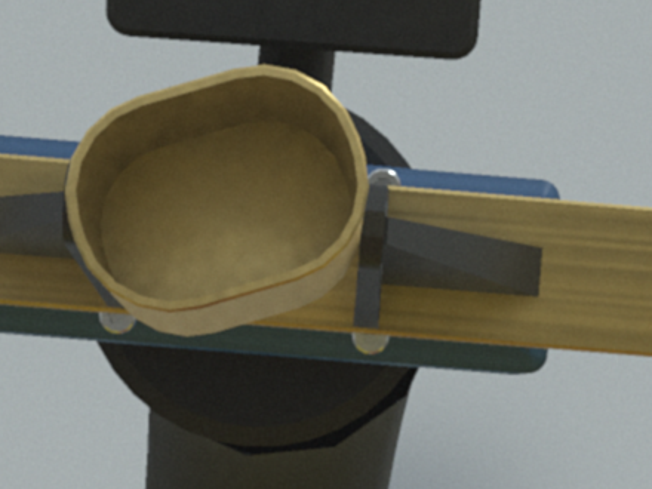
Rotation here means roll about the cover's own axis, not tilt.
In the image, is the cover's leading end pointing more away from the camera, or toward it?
toward
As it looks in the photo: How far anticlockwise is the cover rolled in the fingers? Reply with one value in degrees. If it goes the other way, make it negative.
21.1
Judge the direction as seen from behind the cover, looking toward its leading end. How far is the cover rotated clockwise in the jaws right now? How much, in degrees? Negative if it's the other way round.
21.1
